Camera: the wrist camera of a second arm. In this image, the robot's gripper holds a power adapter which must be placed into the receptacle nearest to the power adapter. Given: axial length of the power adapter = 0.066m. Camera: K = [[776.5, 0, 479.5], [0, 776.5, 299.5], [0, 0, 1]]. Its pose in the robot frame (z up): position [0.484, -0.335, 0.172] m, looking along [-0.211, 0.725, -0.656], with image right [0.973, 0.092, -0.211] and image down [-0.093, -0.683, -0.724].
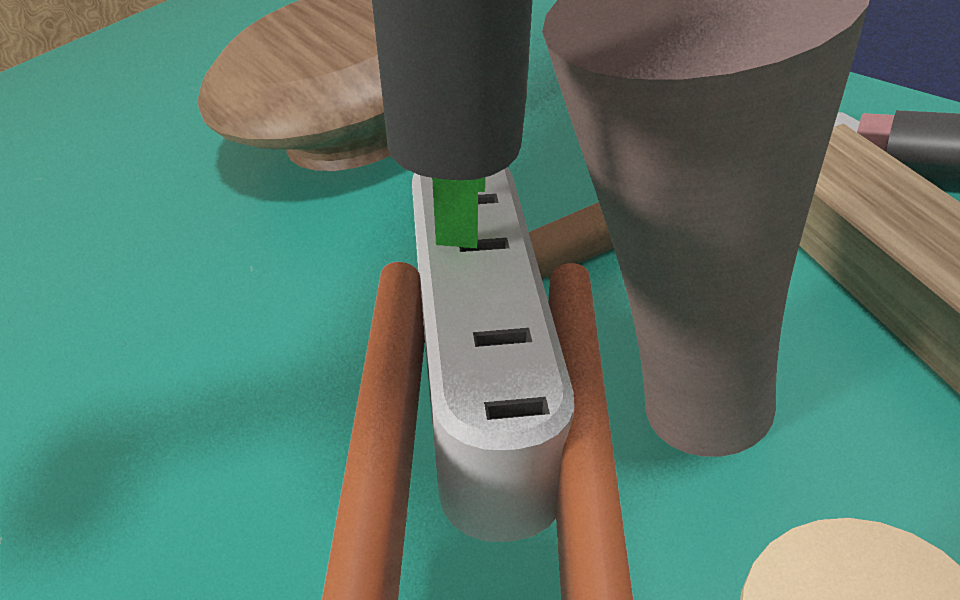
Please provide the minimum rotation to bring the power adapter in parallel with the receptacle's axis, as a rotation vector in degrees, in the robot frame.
[-9, -2, 2]

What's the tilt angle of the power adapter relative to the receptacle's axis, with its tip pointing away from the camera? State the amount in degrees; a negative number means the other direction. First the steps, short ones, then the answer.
Tip at [461, 216]
30 mm back along its center line: [458, 48]
If it were straight, that would be at [456, 30]
The difference has a component of 14.9 px toward the camera
At about 2.99 px/mm, that's 14.9 / 2.99 = 5.0 mm
Its tail end leans asin(5.0 / 30) = 10° that way, so its tip points away from the camera
Final answer: 10

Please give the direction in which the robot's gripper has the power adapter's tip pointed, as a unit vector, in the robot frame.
[-0.23, 0.12, -0.97]

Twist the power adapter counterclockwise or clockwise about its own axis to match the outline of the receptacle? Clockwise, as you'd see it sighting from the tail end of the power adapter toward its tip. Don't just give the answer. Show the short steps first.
Across its tip, its midline runs from [441, 214] to [481, 217]
Matched to the receptacle, that would run from [441, 217] to [481, 214]
So it's rolled about 12° clockwise
Final answer: Counterclockwise

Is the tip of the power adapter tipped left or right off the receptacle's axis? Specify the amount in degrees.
0°

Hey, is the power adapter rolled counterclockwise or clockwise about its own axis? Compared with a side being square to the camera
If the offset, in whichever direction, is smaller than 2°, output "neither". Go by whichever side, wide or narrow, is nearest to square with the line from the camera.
Clockwise

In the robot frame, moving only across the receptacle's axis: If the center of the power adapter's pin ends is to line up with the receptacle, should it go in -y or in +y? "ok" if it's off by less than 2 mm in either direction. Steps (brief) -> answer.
Move right ≈ 2.8 mm, along [0.97, 0.11, -0.21]
Move away from the camera ≈ 0.4 mm, along [-0.12, 0.99, -0.02]
y: 2.8 × 0.11 + 0.4 × 0.99 = 0.7 mm
Final answer: ok

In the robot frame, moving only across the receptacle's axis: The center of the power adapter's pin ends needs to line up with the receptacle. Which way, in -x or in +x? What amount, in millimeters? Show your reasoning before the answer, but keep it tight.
Move right ≈ 2.8 mm, along [0.97, 0.11, -0.21]
Move away from the camera ≈ 0.4 mm, along [-0.12, 0.99, -0.02]
x: 2.8 × 0.97 + 0.4 × -0.12 = 2.7 mm
Final answer: +x, 2.7 mm

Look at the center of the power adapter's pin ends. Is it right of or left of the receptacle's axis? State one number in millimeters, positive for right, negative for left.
-2.8

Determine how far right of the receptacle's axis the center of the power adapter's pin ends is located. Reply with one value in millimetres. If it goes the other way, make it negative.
-2.8
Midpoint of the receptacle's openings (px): [479, 221]
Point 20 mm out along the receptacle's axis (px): [478, 106]
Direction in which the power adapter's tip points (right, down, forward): [-0.01, 0.64, 0.77]
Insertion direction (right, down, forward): [0.01, 0.76, 0.65]
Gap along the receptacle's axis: 1.3 mm
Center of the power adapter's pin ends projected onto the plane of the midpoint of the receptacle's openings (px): [461, 223]
